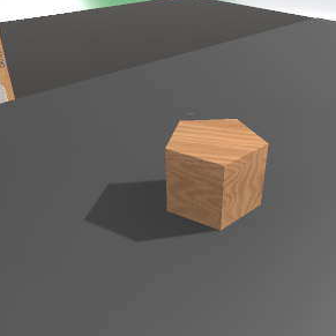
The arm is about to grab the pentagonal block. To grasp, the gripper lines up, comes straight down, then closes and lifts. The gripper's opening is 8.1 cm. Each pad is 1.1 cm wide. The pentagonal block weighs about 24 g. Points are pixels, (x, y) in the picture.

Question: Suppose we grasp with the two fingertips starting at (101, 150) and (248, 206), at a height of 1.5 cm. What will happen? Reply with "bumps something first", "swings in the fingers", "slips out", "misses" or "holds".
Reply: holds
